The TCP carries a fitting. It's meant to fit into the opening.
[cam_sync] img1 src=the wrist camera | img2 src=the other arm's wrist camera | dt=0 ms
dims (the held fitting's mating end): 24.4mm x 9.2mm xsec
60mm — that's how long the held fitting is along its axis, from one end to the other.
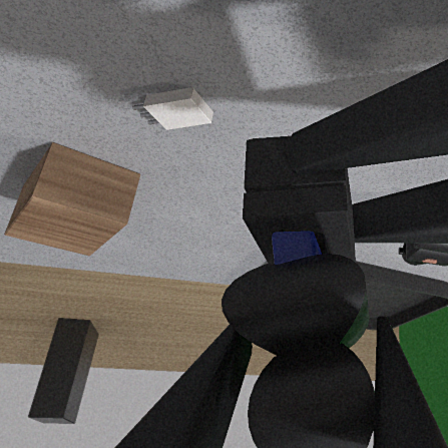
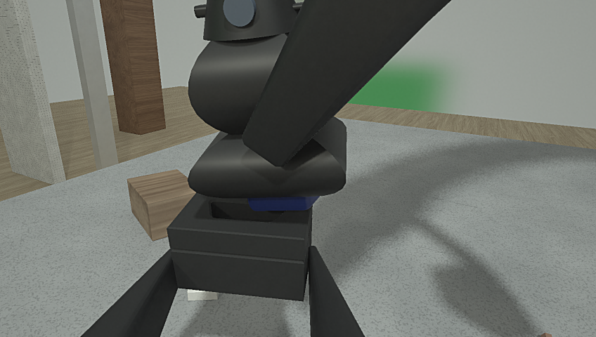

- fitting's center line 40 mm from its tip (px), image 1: (322, 419)
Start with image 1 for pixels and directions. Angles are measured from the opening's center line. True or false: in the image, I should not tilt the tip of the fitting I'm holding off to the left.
True
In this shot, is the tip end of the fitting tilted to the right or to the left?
It's tilted to the left.
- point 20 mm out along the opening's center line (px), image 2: (241, 150)
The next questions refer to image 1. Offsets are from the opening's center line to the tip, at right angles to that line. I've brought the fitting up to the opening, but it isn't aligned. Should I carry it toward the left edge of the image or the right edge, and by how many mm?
The right edge, 2.0 mm
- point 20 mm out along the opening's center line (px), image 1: (308, 322)
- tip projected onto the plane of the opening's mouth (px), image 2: (282, 212)
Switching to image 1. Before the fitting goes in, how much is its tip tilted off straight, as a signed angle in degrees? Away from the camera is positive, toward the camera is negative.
-5°
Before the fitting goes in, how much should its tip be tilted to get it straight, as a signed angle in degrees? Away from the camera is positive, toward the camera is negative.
+5°
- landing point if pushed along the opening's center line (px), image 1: (299, 230)
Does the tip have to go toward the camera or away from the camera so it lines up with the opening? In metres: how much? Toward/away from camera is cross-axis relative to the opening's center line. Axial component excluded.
away, 0.0114 m
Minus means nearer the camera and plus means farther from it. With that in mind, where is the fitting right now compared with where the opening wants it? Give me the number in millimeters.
-11.4 mm
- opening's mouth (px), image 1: (307, 249)
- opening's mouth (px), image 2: (245, 210)
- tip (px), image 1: (299, 245)
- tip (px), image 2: (282, 201)
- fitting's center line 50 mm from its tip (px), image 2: (253, 25)
